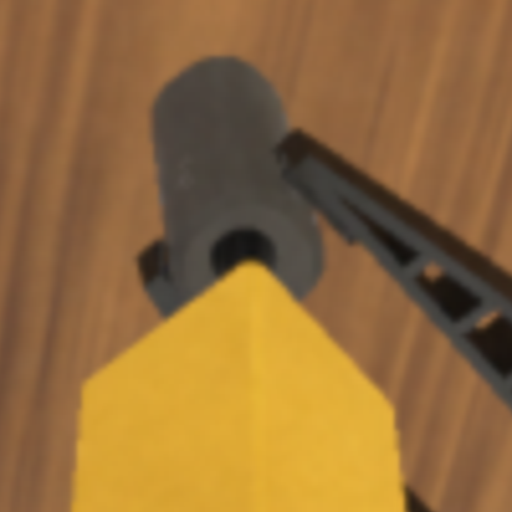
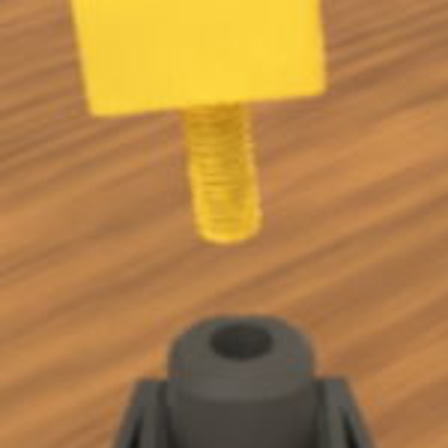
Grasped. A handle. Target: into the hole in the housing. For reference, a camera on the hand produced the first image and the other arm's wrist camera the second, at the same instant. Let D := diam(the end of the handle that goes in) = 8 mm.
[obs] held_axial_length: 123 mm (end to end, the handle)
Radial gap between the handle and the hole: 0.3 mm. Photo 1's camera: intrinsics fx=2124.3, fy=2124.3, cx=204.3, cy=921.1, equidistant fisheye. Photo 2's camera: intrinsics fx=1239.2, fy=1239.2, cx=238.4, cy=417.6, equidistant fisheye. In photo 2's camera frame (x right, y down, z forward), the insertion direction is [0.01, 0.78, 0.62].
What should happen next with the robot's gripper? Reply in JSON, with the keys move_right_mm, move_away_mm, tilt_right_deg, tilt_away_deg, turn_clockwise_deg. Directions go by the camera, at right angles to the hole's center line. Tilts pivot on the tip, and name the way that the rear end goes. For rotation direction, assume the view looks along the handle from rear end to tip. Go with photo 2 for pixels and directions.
{"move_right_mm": 1.3, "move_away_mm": -1.8, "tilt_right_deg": 5, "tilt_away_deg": 0, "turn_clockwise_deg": 0}
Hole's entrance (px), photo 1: (243, 258)
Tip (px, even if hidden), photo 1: (236, 307)
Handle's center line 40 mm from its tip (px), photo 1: (239, 485)
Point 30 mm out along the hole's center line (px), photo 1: (264, 360)
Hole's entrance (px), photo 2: (241, 341)
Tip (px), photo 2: (229, 227)
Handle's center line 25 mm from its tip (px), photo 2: (206, 40)
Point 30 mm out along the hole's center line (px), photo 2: (238, 132)
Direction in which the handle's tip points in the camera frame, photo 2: [0.10, 0.78, 0.62]
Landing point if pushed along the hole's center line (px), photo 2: (231, 333)
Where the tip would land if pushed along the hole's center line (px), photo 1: (226, 255)
